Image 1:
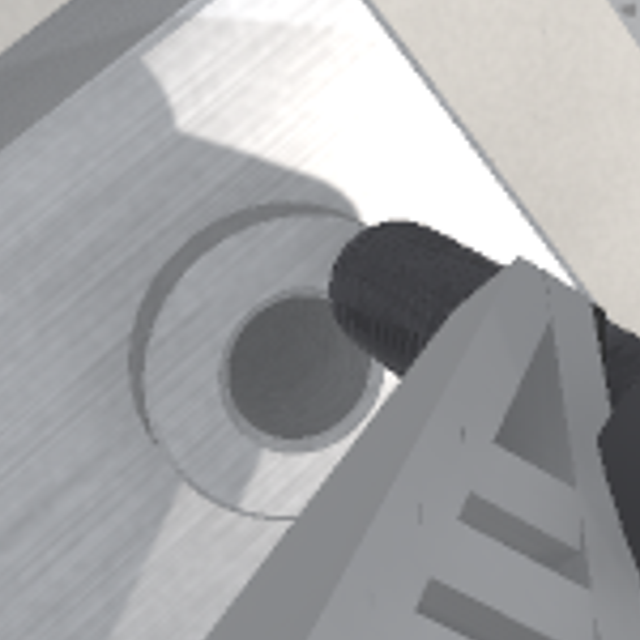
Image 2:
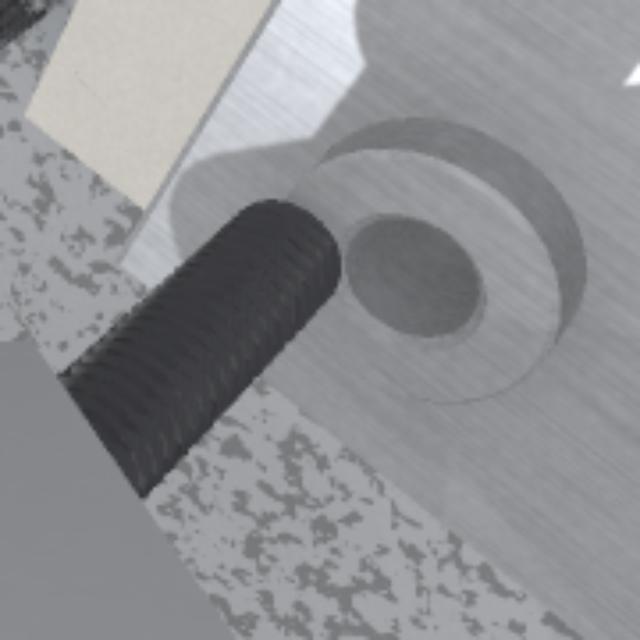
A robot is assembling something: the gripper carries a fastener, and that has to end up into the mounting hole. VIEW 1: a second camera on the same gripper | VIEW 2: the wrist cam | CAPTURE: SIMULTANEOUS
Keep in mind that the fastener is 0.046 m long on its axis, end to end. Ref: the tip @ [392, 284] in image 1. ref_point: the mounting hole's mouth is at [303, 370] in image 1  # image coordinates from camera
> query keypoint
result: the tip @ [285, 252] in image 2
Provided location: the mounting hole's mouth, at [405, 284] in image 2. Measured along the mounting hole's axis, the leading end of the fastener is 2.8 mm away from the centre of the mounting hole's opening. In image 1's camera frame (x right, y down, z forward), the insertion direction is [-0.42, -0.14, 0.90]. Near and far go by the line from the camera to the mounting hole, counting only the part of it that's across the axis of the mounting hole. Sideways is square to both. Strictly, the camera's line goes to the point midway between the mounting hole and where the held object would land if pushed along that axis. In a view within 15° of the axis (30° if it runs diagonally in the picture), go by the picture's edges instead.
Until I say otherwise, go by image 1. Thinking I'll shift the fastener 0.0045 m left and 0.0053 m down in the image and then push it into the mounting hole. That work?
Yes. It's already straight, so go ahead.
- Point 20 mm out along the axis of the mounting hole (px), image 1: [419, 476]
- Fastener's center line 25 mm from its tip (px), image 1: [588, 409]
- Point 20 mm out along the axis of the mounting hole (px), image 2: [251, 468]
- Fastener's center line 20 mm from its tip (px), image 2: [116, 420]
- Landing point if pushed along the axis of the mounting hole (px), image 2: [306, 231]
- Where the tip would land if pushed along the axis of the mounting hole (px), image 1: [376, 275]
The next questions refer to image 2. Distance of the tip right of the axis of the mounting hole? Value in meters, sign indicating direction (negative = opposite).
-0.0067
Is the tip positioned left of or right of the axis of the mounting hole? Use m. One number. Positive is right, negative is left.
-0.0067
